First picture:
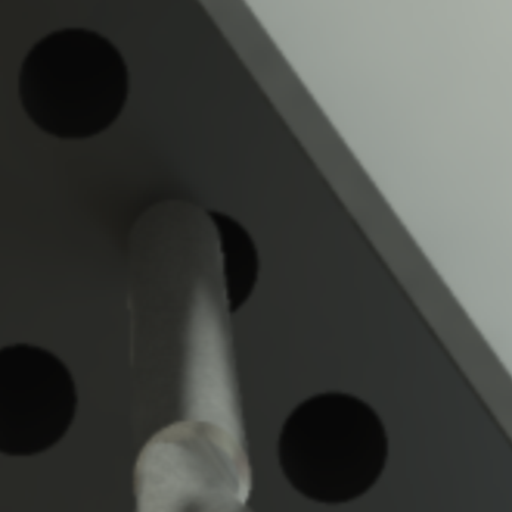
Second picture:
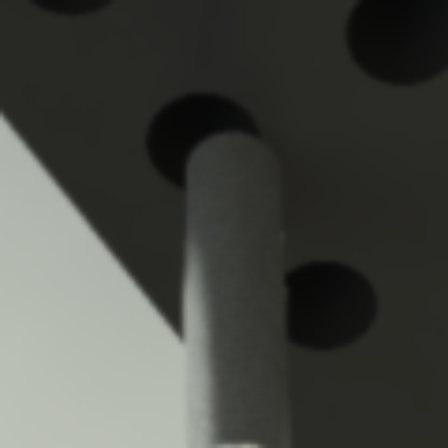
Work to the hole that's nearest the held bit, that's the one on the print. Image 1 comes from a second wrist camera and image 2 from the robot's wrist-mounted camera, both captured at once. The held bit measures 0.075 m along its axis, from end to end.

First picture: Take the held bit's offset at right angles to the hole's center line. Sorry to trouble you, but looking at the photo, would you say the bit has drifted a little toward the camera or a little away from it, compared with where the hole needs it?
toward

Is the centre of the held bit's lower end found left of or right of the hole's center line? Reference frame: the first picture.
left

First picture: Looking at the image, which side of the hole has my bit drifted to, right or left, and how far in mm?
Left, 2 mm
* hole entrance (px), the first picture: (203, 265)
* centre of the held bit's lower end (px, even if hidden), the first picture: (173, 242)
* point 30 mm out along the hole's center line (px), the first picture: (226, 479)
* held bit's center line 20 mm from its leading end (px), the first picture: (183, 371)
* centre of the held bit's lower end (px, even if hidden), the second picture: (233, 168)
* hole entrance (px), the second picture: (203, 143)
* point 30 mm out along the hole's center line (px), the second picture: (204, 426)
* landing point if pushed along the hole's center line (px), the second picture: (233, 167)
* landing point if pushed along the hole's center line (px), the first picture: (173, 241)
